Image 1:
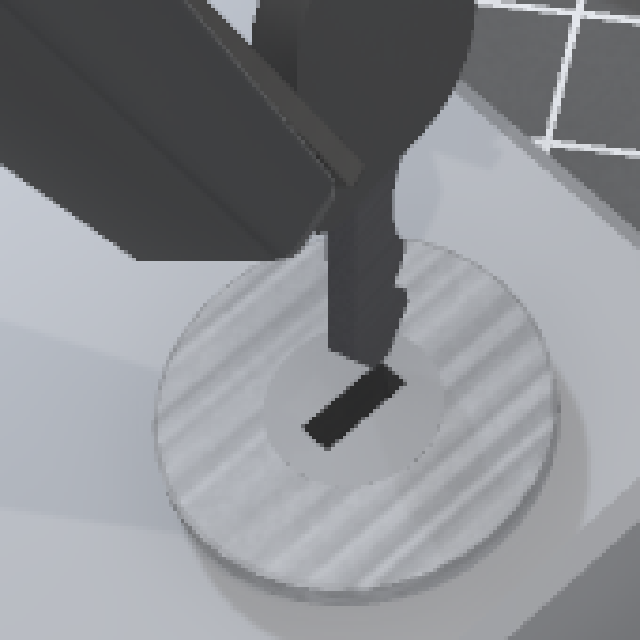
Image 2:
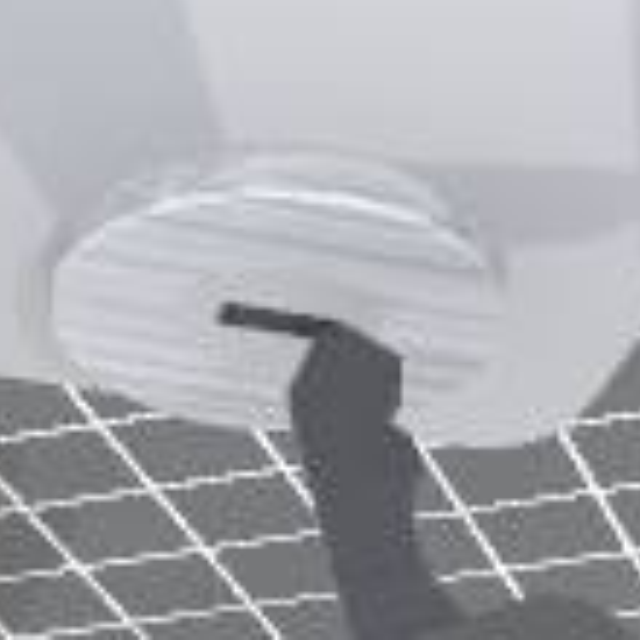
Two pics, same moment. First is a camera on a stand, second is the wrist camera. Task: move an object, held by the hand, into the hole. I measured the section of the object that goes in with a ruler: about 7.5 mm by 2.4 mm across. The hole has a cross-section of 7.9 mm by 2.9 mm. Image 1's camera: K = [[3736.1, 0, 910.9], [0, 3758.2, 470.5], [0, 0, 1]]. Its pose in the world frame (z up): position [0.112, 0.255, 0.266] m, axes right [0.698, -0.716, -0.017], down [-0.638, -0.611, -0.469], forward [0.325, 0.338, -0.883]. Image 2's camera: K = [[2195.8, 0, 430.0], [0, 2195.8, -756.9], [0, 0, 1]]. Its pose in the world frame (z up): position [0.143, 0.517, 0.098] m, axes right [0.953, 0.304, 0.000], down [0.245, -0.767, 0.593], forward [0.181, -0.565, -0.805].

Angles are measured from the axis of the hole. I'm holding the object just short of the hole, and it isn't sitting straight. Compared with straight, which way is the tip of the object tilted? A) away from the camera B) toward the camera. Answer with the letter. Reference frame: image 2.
A
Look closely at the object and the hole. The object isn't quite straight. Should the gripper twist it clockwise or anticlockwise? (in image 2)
clockwise
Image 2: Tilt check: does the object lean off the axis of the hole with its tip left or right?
Left
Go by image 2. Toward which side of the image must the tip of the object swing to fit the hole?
Right
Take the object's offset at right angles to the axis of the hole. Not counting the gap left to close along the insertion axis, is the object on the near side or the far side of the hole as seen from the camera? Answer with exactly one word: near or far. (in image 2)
near
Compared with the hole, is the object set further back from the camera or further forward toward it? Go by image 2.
Further forward
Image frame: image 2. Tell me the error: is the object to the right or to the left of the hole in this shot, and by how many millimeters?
To the right, 3.5 millimeters
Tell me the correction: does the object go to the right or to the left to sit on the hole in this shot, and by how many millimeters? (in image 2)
To the left, 3.5 millimeters
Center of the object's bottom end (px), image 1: x=368, y=354
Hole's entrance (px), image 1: x=354, y=405
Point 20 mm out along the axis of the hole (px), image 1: x=311, y=265
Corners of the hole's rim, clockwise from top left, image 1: x=301, y=427, x=380, y=360, x=406, y=383, x=326, y=451
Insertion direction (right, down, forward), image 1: [0.02, 0.47, 0.88]
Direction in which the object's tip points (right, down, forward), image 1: [-0.10, 0.70, 0.71]
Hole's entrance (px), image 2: x=278, y=321
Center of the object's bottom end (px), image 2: x=332, y=340
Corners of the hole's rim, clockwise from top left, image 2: x=224, y=300, x=343, y=320, x=330, y=341, x=213, y=322
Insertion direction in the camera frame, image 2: [0.00, -0.59, 0.81]
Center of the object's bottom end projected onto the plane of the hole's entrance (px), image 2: x=332, y=316
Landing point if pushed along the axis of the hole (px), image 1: x=371, y=364
